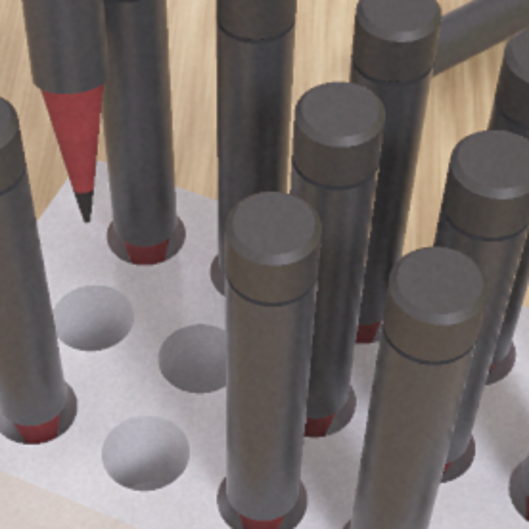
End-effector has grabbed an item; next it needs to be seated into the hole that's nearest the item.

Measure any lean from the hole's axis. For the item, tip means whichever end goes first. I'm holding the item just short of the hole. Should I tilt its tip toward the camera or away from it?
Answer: Away from the camera.
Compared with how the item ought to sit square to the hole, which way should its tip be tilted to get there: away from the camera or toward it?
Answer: Away from the camera
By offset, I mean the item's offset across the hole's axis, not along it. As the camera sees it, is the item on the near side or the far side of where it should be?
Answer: the near side
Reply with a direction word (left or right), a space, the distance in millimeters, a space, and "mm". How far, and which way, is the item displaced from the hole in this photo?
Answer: right 1.4 mm
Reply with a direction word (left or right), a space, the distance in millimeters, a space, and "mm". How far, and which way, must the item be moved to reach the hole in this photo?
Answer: left 1.4 mm
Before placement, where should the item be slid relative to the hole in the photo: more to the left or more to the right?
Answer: It should be slid more to the left.
